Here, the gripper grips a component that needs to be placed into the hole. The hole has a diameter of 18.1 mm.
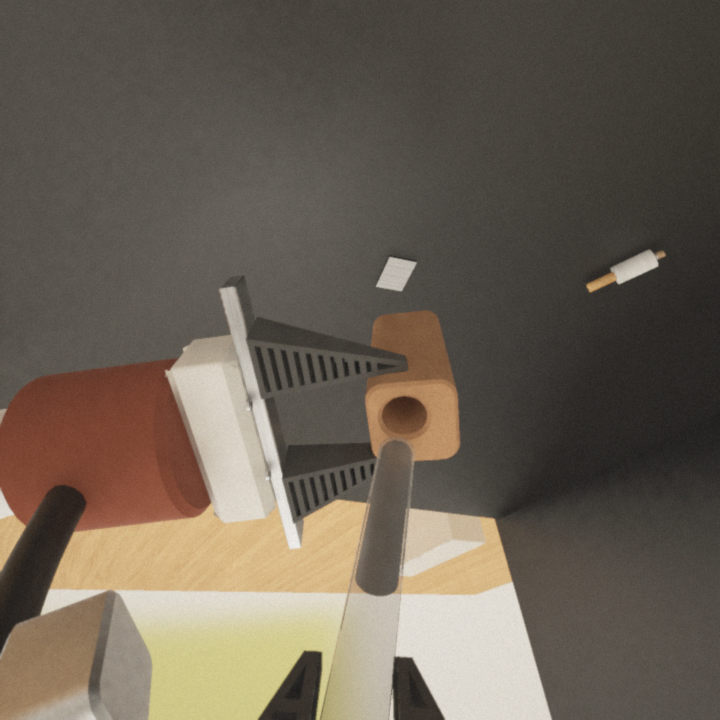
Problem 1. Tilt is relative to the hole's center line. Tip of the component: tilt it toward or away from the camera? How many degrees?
Toward, 2.0°
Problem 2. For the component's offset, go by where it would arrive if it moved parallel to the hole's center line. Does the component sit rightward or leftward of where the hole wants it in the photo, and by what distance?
Leftward, 3.3 mm
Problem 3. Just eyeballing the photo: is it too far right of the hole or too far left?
It's too far left.
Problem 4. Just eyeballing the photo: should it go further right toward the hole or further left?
It should go further right.
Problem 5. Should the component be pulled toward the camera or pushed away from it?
pulled
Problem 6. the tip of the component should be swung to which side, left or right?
left
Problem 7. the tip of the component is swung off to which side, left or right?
right
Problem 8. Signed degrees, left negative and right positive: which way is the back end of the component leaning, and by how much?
-5.6°
